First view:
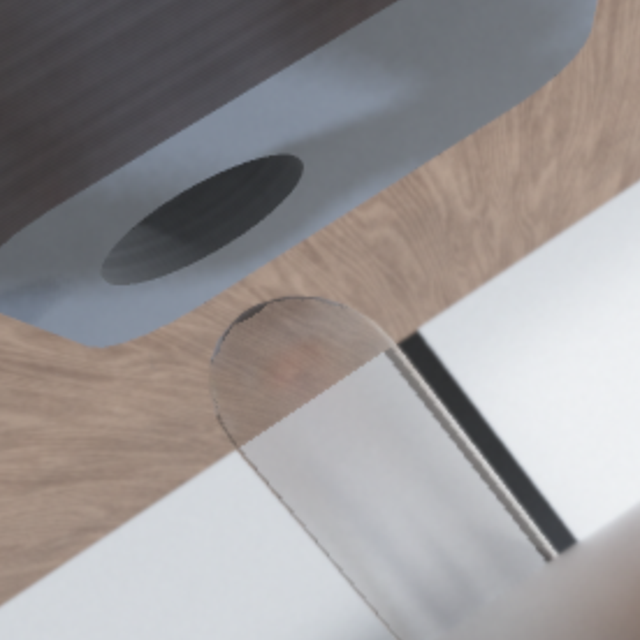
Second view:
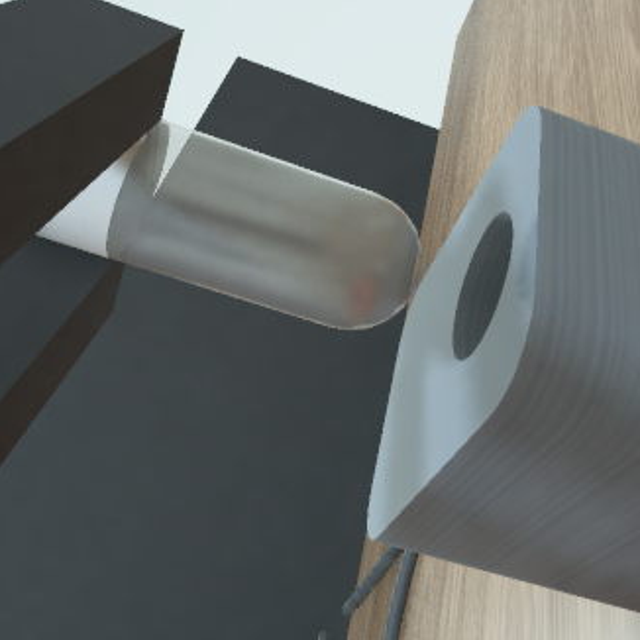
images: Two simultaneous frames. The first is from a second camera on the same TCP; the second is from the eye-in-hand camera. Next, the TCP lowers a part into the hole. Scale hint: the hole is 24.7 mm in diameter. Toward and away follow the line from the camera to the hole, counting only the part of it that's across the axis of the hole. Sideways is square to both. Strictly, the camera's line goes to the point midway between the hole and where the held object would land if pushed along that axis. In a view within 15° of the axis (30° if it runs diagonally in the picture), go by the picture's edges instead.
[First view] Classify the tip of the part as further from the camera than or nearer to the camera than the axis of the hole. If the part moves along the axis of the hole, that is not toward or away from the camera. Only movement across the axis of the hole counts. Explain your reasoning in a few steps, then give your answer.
The first view: leading end at [250, 313], hole at [206, 221]
The second view: leading end at [416, 279], hole at [481, 284]
Let g be the gap along the axis, d the offset away from the first view's camera, and s the offset to the right in the first view
s ≈ -2.5 mm
In the first view it looks 9.4 mm out along the axis: 0.97 g + 0.26 d = 9.4
In the second view it looks 2.4 mm across the axis (down is positive): -0.81 d + 0.59 s = 2.4
Solving: g = 11.0 mm, d = -4.8 mm
Answer: nearer
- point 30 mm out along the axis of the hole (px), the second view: [301, 224]
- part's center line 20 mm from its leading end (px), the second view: [289, 237]
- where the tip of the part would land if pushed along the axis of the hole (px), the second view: [484, 302]
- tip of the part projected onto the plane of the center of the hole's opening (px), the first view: [177, 222]
